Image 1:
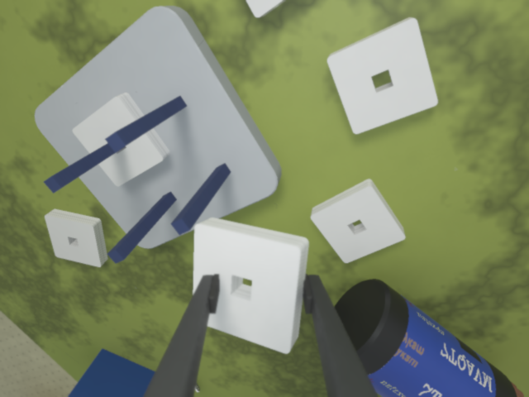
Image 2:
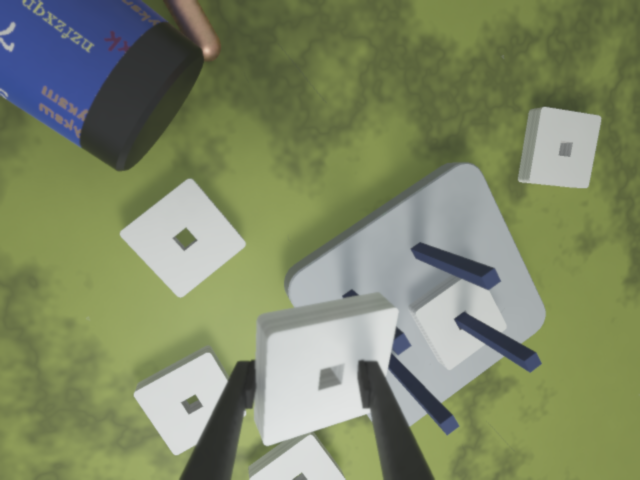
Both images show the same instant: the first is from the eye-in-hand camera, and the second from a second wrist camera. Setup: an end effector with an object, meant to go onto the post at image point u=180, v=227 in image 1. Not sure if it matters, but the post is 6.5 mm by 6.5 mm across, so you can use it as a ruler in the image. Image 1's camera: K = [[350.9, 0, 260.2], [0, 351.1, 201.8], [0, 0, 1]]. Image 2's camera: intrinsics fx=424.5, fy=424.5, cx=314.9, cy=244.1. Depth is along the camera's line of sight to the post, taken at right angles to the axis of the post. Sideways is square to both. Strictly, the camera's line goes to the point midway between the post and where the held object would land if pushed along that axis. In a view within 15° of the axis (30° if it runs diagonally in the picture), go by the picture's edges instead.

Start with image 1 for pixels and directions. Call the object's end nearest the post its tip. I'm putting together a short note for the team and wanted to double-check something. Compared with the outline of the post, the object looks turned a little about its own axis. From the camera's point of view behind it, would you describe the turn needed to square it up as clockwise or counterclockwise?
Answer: Counterclockwise
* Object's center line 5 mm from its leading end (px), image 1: (246, 282)
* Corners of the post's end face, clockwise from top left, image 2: (390, 342), (404, 332), (411, 345), (398, 355)
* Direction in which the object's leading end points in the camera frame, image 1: [0.41, -0.21, 0.89]

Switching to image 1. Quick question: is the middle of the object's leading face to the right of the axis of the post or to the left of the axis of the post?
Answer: Right

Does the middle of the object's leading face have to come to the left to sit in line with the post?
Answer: Yes
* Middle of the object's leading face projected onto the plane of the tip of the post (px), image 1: (262, 250)
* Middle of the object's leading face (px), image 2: (317, 356)
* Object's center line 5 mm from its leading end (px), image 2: (324, 366)
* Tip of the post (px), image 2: (401, 344)
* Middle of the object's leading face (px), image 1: (252, 277)
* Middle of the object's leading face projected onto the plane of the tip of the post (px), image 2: (305, 336)

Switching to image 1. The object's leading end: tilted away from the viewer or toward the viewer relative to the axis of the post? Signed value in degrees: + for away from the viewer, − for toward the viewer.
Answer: 9
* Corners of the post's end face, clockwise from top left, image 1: (170, 223), (181, 218), (190, 230), (179, 235)
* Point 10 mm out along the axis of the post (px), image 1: (170, 240)
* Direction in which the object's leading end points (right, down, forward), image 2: [-0.42, -0.41, 0.81]

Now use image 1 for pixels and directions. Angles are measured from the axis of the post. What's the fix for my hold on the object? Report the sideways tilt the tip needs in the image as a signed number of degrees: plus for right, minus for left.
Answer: -17°
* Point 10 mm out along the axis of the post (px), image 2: (413, 355)

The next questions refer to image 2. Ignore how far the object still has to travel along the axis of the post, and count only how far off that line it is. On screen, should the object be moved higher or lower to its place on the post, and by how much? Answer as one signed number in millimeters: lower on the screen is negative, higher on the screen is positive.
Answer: -7 mm

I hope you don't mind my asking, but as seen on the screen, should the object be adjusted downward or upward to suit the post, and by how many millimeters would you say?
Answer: Downward, 7 mm
